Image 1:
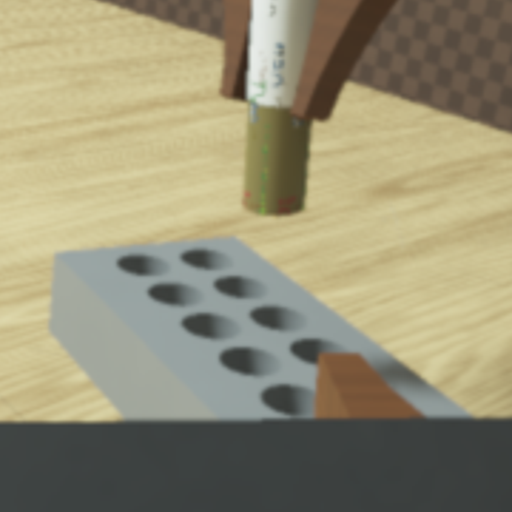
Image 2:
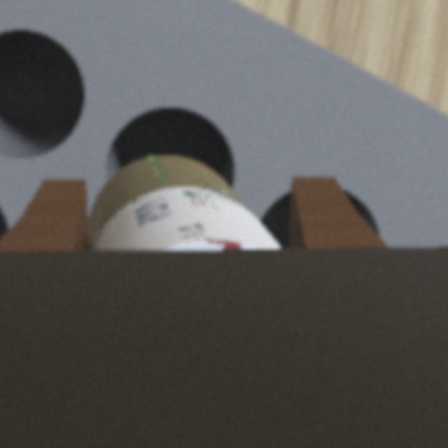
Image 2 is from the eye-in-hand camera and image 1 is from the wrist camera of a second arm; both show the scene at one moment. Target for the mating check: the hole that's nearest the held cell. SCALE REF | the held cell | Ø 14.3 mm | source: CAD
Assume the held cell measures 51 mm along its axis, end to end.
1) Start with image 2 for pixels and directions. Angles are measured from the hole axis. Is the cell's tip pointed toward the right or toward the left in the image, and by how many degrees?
Toward the left, 4°
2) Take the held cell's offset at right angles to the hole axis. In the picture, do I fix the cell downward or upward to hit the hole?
Fix it downward in the picture.
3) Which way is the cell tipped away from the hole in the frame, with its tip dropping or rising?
dropping
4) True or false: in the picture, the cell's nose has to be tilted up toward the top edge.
True
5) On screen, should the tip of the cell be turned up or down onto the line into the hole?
up
